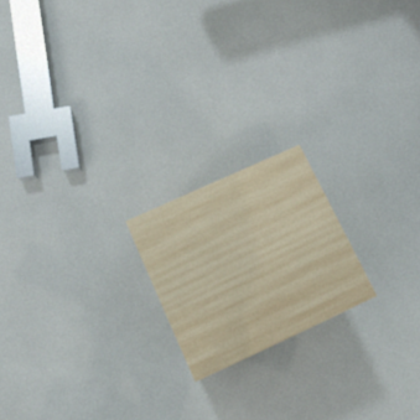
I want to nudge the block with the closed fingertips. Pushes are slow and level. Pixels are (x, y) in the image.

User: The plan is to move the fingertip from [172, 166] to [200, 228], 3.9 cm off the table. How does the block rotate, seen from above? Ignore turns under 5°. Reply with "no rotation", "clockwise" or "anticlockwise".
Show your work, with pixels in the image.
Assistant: In the image, it goes mostly down.
The center of mass is at [239, 262].
The push's line passes left of the center of mass.
Pushing down, left of the center of mass, turns it counterclockwise.
Answer: anticlockwise
